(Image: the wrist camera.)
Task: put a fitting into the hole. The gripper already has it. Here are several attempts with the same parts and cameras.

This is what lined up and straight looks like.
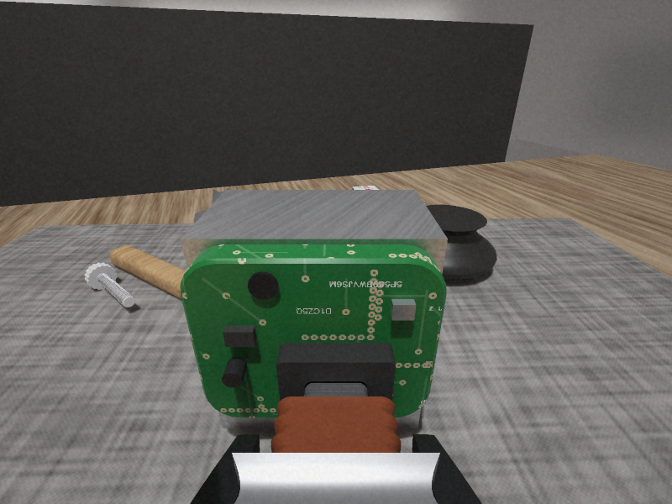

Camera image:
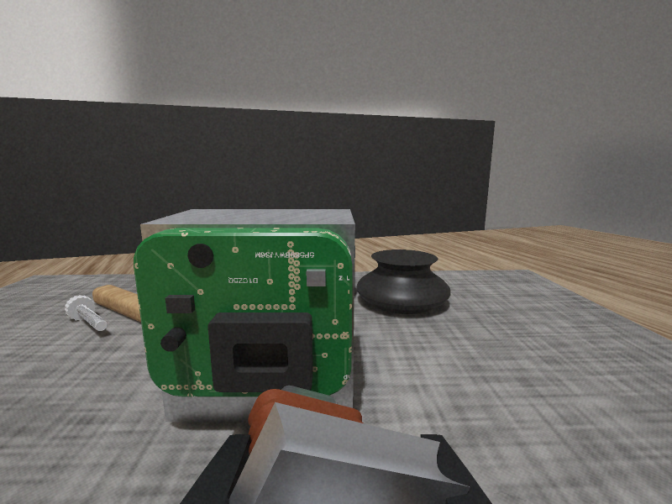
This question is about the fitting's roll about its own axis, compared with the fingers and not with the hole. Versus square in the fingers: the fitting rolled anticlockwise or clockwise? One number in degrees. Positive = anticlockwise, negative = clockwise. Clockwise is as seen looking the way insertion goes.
-25.7
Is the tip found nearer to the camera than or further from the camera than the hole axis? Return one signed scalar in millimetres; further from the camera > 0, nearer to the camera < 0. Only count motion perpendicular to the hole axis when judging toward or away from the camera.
2.0

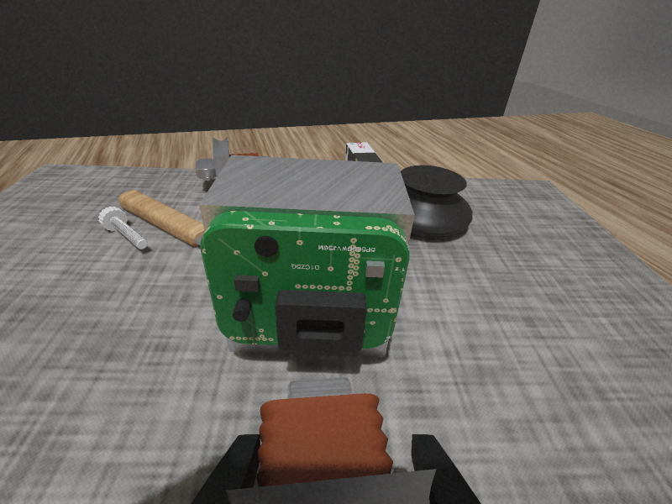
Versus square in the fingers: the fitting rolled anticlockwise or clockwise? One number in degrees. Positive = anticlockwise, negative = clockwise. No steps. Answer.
-4.2
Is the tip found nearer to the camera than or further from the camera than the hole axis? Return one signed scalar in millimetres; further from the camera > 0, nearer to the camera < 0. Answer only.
-11.2

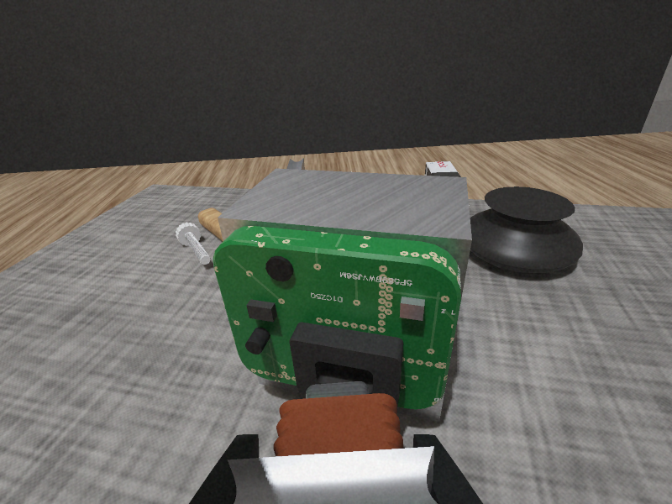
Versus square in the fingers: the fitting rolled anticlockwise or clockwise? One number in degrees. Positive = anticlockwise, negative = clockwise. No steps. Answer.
5.9
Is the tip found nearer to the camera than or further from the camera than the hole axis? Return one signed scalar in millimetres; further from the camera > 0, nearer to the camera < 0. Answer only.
0.0

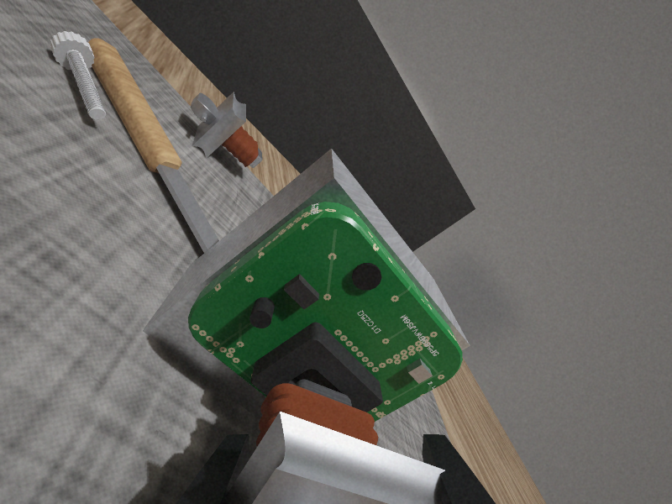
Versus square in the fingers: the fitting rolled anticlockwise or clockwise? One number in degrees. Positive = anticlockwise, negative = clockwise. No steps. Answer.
-29.7
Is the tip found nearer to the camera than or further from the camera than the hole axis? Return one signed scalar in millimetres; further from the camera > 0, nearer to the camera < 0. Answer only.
0.0

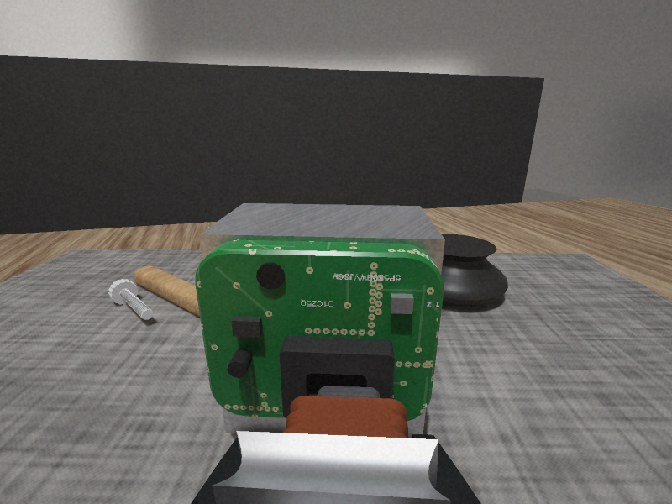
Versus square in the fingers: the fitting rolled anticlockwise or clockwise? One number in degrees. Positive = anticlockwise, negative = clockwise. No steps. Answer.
3.3
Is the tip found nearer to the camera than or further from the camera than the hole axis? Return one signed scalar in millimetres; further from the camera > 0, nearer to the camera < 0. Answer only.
1.6

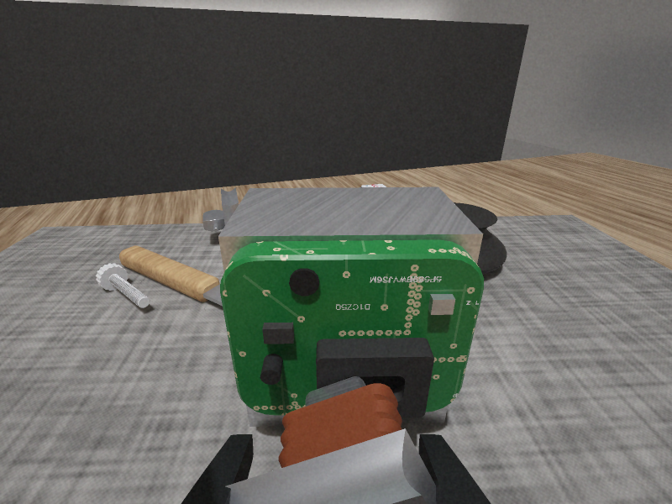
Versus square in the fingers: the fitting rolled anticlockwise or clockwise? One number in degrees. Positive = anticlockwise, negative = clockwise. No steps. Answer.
23.6

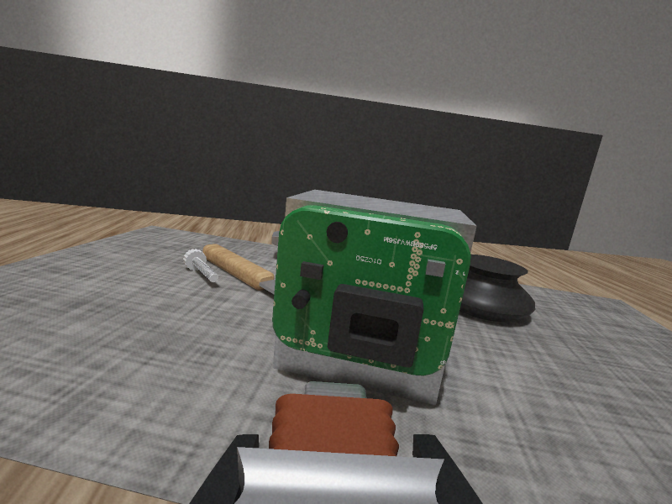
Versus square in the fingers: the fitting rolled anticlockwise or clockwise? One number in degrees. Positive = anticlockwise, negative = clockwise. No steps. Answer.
-5.3
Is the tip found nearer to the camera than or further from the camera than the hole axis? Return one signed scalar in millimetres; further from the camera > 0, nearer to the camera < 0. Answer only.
5.8
